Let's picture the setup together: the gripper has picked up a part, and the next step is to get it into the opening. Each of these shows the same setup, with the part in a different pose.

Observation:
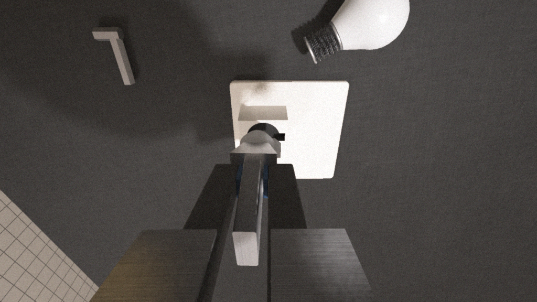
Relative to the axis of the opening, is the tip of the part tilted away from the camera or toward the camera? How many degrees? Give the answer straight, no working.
Toward, 4 deg
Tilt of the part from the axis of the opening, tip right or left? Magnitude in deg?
Right, 2 deg
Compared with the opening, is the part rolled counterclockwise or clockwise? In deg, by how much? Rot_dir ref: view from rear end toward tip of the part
0 deg
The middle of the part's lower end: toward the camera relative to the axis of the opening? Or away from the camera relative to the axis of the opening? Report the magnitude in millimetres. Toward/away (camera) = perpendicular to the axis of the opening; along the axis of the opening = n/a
Toward, 4.2 mm
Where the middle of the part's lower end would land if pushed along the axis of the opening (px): (258, 131)
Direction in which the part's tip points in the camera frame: [0.03, -0.63, 0.78]

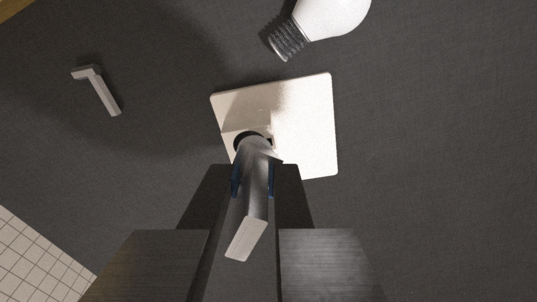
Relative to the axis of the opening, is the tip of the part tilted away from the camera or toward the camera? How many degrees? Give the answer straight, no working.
Away, 4 deg
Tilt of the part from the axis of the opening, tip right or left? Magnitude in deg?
Right, 1 deg
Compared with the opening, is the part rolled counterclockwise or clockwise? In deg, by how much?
Clockwise, 35 deg
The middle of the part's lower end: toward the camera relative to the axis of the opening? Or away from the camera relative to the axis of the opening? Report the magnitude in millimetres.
Toward, 2.5 mm
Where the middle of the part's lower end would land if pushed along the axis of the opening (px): (255, 142)
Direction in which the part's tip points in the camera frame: [0.00, -0.51, 0.86]

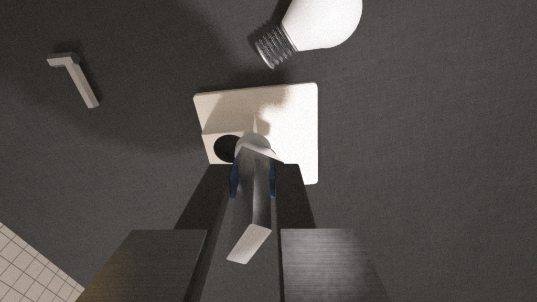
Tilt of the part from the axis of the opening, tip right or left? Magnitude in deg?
Left, 1 deg
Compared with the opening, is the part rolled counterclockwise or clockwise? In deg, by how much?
Clockwise, 33 deg
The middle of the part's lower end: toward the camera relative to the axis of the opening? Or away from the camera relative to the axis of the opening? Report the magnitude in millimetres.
Toward, 7.3 mm
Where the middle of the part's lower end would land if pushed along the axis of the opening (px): (253, 143)
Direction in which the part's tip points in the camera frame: [-0.02, -0.57, 0.82]

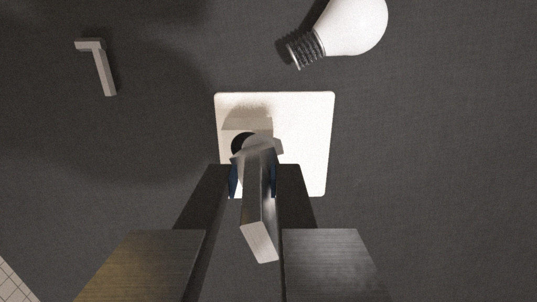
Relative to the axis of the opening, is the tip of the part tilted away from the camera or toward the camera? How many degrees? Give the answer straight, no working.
Toward, 7 deg
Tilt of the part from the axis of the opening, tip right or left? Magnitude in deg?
Left, 1 deg
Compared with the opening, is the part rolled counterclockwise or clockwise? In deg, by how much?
Counterclockwise, 16 deg
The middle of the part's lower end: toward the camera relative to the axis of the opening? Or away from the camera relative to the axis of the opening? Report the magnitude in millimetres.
Toward, 3.5 mm
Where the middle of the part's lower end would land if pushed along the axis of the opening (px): (259, 143)
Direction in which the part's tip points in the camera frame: [-0.04, -0.55, 0.83]

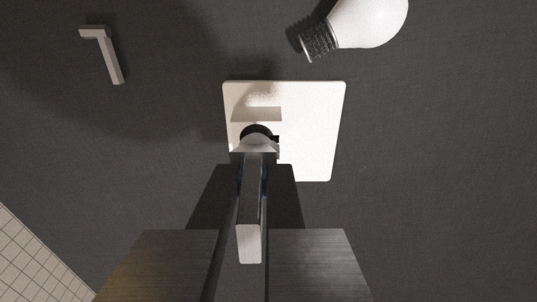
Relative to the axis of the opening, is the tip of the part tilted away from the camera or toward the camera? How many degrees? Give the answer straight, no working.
0 deg
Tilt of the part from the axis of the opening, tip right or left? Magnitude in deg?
0 deg
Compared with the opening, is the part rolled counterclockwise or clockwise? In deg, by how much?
0 deg
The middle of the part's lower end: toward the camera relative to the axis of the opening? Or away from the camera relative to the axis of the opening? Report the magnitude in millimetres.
0.0 mm
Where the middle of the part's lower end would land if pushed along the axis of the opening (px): (256, 139)
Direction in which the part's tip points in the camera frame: [-0.01, -0.57, 0.82]

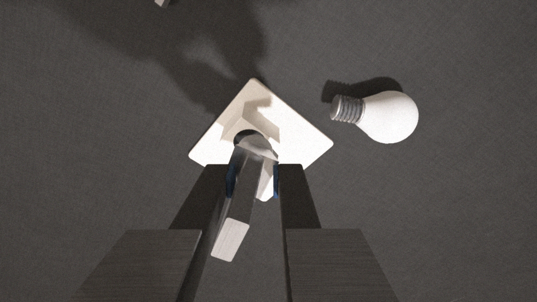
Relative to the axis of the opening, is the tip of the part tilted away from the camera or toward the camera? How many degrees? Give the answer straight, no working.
Away, 3 deg
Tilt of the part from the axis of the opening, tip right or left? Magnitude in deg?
Right, 6 deg
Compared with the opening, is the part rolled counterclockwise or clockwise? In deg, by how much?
Counterclockwise, 19 deg
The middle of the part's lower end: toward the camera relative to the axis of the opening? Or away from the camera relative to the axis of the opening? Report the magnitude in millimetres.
Toward, 5.8 mm
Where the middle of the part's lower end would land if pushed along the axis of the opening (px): (257, 136)
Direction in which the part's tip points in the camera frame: [0.10, -0.52, 0.85]
